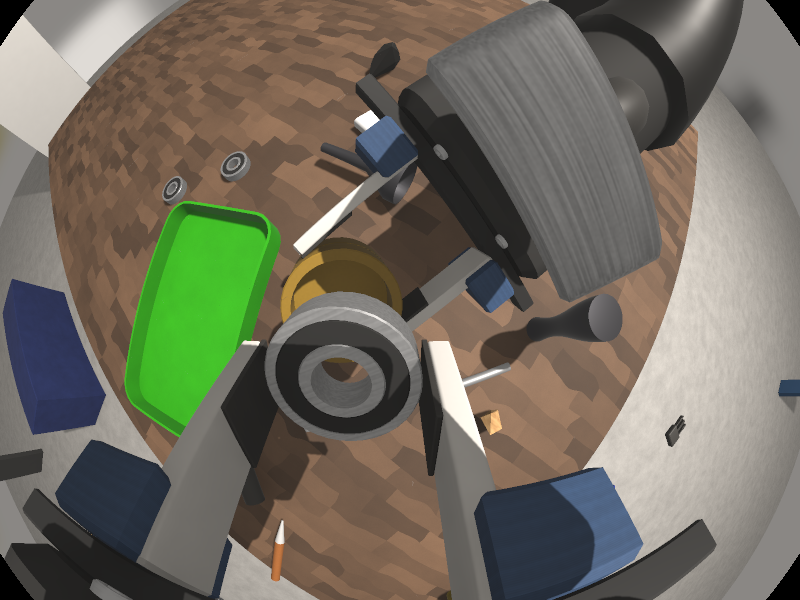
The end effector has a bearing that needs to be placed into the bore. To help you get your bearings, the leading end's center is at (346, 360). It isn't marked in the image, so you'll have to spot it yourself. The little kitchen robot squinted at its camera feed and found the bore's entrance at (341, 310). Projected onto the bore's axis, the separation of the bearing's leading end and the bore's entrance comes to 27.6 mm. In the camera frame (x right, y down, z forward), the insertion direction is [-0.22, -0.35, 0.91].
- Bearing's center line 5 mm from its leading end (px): (343, 372)
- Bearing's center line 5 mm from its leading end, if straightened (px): (348, 373)
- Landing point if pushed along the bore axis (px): (341, 310)
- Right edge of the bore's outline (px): (392, 306)
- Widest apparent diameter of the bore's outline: 102 px
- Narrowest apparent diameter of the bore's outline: 95 px
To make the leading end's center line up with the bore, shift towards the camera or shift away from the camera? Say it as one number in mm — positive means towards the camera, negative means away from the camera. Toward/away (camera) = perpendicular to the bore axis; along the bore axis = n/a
0
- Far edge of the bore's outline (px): (346, 355)
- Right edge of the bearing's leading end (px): (418, 358)
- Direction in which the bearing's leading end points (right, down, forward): [-0.04, -0.30, 0.95]
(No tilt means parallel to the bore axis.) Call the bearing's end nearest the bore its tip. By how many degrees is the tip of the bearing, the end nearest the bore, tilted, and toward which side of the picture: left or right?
10° to the right
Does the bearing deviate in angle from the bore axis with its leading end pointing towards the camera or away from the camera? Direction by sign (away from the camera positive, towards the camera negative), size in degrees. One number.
3
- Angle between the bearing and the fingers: 7°
